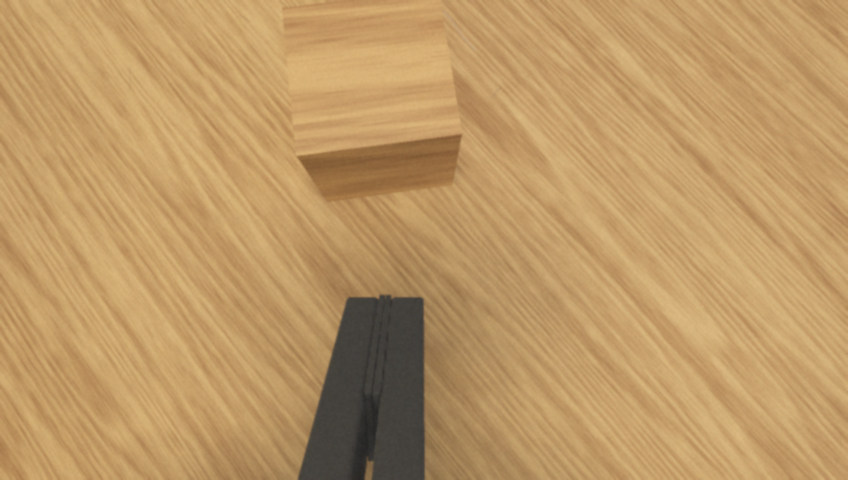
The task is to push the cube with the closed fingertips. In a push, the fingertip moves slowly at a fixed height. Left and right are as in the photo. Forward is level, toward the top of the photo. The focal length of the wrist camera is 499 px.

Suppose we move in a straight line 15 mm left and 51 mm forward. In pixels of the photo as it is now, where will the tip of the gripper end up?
(336, 146)

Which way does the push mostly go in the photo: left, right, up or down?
up

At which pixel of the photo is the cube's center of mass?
(377, 106)

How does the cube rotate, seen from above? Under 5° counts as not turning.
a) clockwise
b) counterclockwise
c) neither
a

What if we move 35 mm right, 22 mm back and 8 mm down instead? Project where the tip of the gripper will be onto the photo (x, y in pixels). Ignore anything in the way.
(514, 404)
